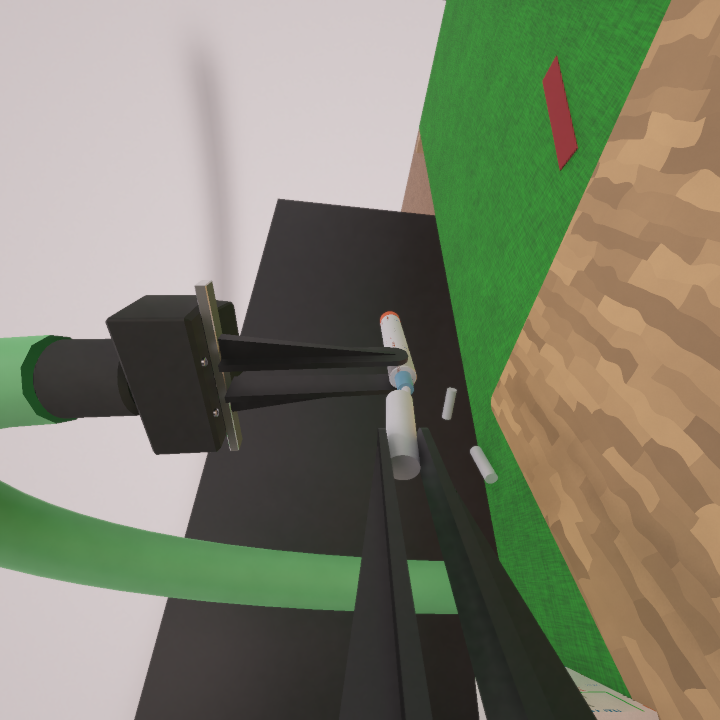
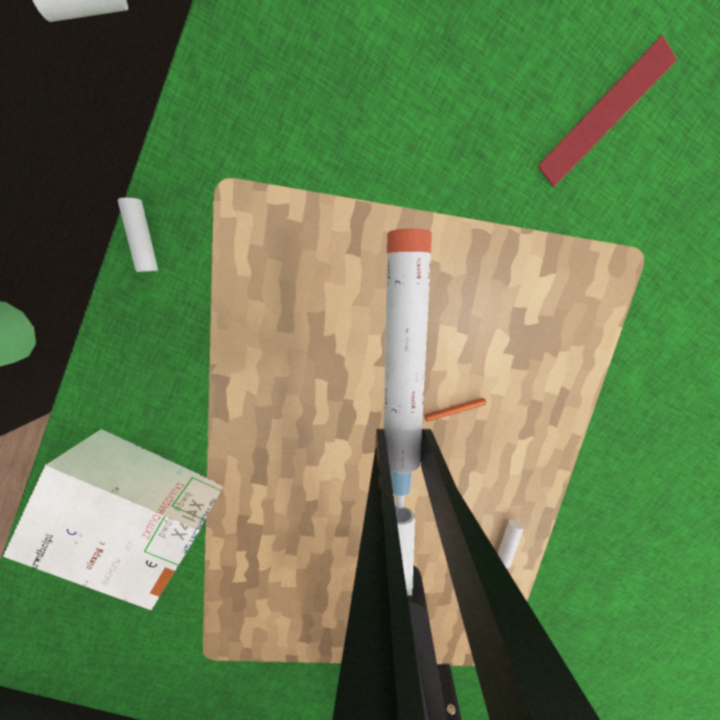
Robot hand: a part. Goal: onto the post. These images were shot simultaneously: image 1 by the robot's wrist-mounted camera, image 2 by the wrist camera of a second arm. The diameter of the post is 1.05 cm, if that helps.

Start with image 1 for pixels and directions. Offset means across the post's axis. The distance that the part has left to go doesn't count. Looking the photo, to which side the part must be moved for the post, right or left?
Right
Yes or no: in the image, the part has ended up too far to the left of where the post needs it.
Yes
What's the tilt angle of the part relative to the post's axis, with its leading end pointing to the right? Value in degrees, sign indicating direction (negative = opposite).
+4
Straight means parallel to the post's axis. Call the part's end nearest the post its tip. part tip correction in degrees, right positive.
-4
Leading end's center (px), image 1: (399, 400)
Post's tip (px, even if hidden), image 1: (407, 398)
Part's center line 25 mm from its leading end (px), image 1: (400, 429)
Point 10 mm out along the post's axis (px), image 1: (410, 409)
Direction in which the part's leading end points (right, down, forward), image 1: [0.07, -0.48, 0.87]
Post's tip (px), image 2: (399, 506)
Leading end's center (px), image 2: (398, 514)
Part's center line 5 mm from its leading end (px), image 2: (398, 524)
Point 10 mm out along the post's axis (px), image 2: (399, 524)
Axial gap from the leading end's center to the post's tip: 0.7 mm
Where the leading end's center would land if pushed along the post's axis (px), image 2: (399, 513)
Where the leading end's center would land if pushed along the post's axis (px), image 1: (399, 399)
